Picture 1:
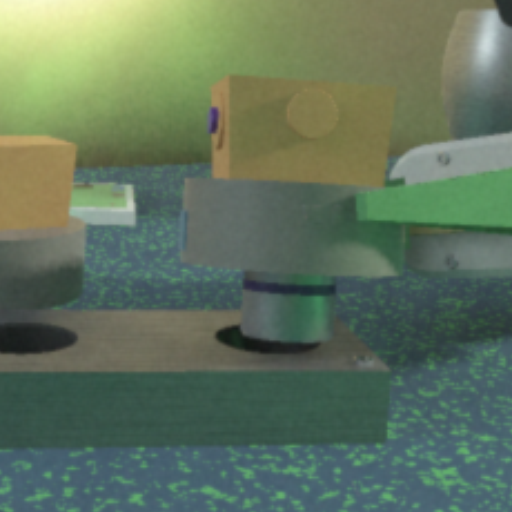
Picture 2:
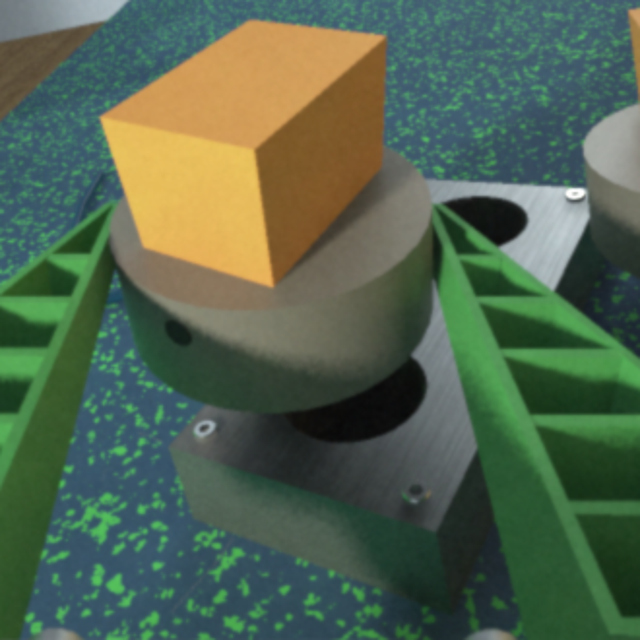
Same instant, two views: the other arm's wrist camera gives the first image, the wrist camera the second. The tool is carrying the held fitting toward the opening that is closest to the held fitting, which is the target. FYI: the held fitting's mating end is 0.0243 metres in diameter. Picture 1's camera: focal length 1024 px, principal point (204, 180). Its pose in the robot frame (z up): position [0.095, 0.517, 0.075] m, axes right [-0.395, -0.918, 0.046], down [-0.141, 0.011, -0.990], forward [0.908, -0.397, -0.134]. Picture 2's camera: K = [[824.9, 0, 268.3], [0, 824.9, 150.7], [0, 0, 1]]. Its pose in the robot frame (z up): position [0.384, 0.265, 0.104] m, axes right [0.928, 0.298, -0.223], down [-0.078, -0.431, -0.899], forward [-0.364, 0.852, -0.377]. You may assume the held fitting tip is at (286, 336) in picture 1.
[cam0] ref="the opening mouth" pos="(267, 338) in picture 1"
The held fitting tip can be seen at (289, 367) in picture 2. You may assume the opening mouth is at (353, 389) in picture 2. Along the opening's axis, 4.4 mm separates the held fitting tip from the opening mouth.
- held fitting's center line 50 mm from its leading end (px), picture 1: (296, 145)
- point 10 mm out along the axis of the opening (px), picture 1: (269, 302)
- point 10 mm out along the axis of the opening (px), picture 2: (344, 348)
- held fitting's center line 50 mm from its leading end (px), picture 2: (262, 155)
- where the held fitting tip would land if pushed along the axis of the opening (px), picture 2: (294, 384)
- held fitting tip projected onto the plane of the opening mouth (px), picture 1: (285, 352)
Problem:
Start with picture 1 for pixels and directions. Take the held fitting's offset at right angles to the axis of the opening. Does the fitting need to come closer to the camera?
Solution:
No.
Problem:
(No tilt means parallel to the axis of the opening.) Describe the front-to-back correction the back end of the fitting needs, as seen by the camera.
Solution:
Leaning toward the camera
